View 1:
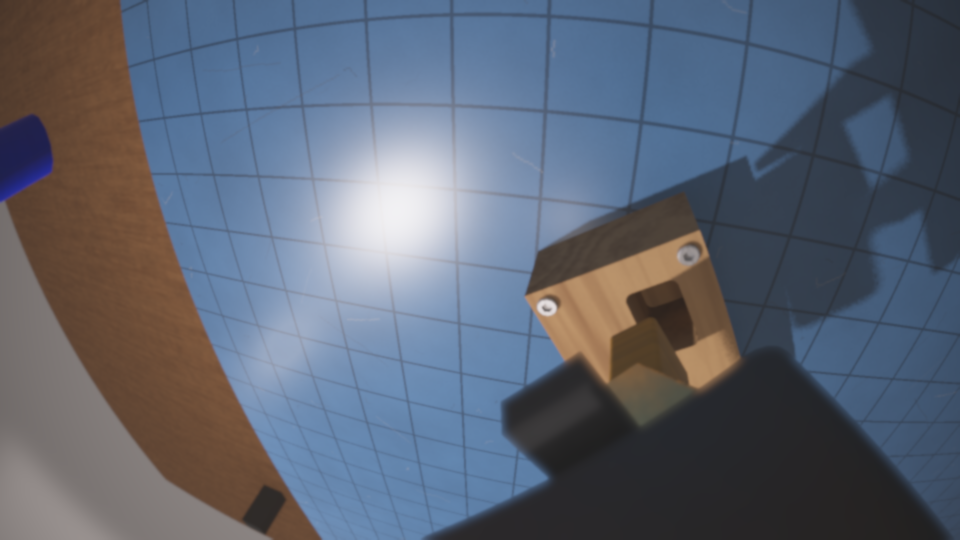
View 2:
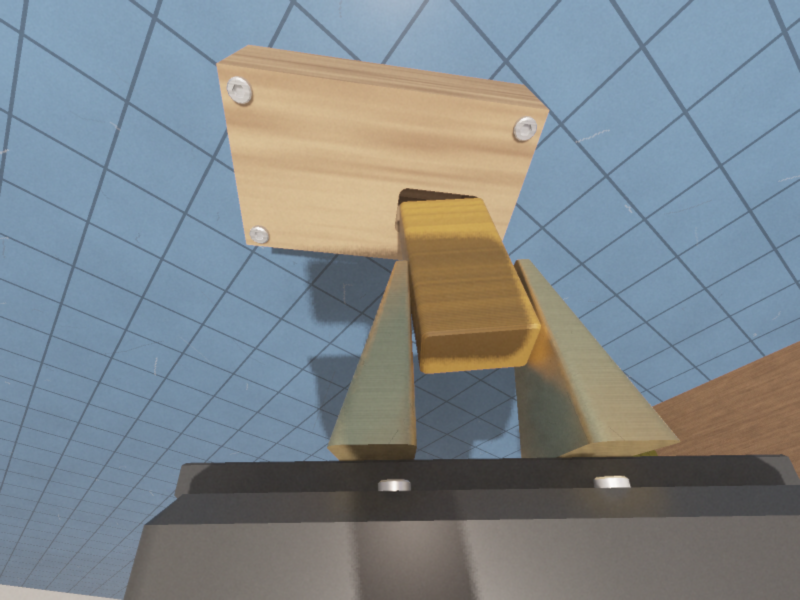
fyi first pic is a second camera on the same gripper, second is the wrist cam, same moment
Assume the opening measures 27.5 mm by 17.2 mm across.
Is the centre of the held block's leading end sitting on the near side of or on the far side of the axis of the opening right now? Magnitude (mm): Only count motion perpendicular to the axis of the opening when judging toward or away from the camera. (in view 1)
Far side, 2.4 mm

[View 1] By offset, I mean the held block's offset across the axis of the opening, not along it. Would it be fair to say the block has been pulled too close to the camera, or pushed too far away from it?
pushed

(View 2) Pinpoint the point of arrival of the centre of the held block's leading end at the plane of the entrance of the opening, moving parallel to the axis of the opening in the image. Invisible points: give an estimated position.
x=436, y=200

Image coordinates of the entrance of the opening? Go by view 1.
x=663, y=321

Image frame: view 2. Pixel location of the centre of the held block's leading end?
x=440, y=220

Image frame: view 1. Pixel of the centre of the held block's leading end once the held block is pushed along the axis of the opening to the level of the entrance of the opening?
x=648, y=328

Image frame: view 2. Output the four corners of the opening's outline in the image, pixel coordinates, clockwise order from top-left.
x=399, y=187, x=482, y=196, x=469, y=240, x=393, y=232

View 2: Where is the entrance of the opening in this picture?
x=436, y=215

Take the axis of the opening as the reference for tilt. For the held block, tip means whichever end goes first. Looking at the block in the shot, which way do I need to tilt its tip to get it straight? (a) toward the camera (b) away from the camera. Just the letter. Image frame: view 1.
a

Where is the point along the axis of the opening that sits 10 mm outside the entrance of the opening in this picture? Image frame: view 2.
x=439, y=230

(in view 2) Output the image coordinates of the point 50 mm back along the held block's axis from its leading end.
x=478, y=350

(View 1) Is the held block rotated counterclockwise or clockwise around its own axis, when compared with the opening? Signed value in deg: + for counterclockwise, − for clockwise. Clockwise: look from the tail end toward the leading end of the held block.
8

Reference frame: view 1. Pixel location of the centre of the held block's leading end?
x=650, y=356

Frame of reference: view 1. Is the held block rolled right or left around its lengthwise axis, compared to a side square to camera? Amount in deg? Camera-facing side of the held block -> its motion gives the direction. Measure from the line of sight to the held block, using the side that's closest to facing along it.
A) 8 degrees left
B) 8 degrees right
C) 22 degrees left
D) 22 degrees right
C

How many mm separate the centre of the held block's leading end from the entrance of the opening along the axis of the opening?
13.0 mm

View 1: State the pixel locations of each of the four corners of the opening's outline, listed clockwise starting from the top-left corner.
x=622, y=296, x=675, y=277, x=700, y=343, x=652, y=358

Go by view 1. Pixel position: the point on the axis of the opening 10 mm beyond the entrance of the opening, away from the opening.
x=666, y=341
